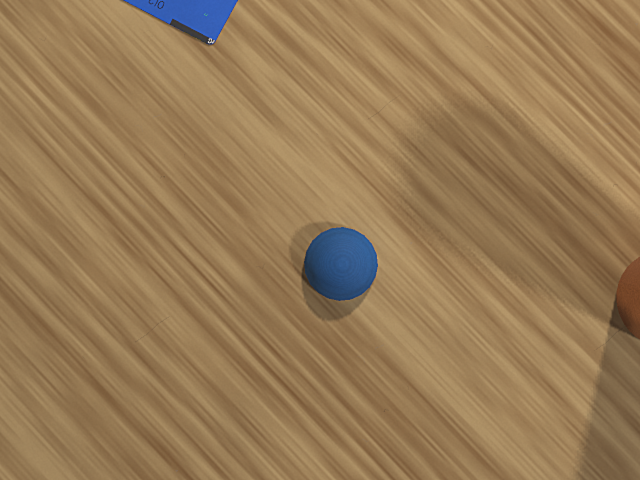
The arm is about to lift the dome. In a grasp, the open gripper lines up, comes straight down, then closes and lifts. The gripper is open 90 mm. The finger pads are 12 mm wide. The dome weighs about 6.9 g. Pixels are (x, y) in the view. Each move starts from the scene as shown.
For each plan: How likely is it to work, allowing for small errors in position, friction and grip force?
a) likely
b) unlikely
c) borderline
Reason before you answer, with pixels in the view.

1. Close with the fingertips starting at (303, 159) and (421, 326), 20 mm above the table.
Way in: clear.
Between the pads: nothing. They close 4 mm short of it.
Answer: b

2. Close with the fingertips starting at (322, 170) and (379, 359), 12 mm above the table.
Way in: clear.
The fingers overlap it by 6 mm from their tips.
They meet a corner or a slope.
That's too steep for friction to hold.
Answer: b
